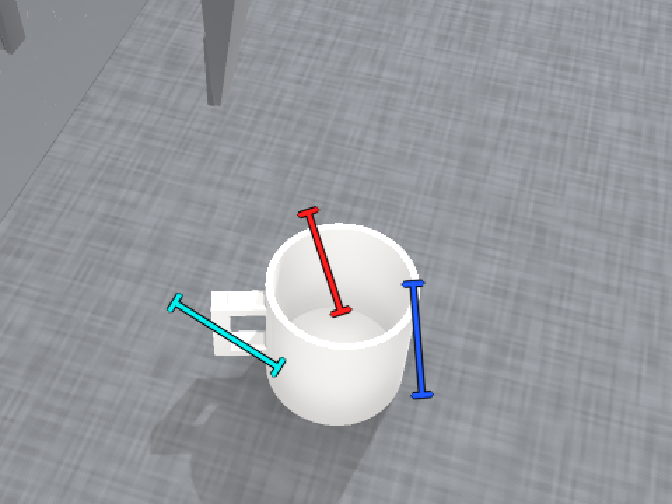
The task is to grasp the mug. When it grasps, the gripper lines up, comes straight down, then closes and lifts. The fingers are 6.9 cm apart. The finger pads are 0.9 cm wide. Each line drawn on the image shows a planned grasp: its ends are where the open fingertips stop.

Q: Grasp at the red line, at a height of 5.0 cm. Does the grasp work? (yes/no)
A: yes
